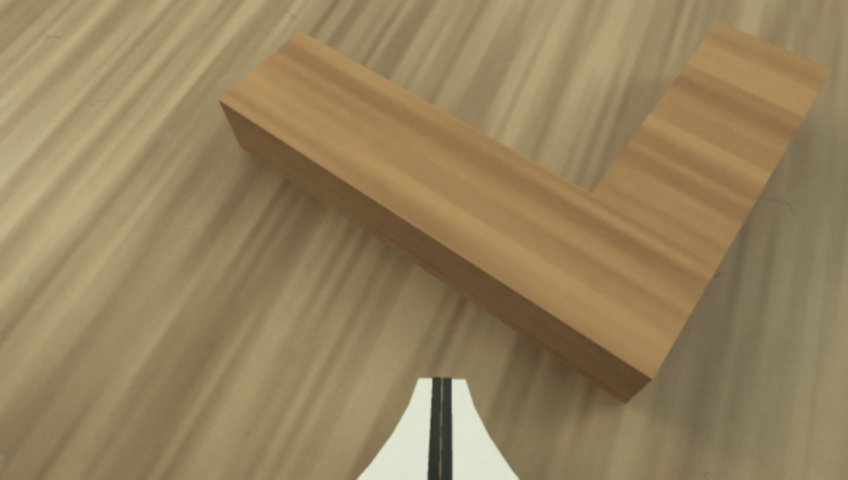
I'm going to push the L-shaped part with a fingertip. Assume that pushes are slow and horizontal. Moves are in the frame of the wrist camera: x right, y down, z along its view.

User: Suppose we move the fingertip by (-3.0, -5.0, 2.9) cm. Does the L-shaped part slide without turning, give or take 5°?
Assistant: No.
